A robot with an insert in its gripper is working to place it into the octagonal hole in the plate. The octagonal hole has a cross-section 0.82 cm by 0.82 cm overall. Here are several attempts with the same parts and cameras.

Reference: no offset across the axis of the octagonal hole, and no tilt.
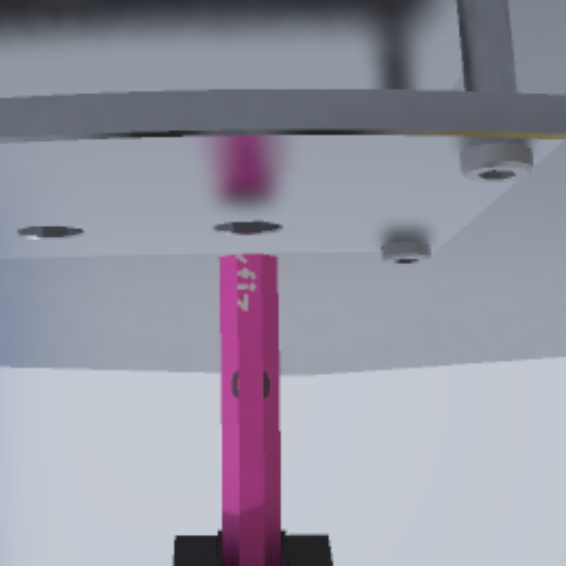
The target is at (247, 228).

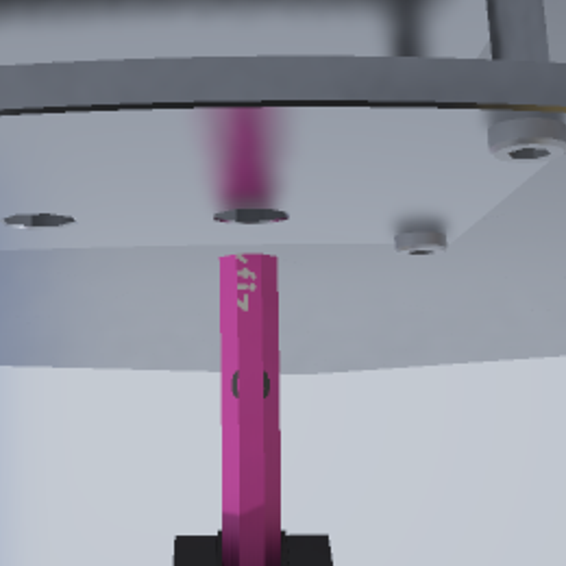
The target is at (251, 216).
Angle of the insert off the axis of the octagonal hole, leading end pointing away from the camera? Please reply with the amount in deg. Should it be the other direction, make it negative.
0
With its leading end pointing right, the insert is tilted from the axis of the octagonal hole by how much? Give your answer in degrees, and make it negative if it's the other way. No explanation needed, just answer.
0
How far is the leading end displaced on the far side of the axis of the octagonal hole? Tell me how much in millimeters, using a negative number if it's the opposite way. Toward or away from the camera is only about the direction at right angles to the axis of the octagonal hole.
9
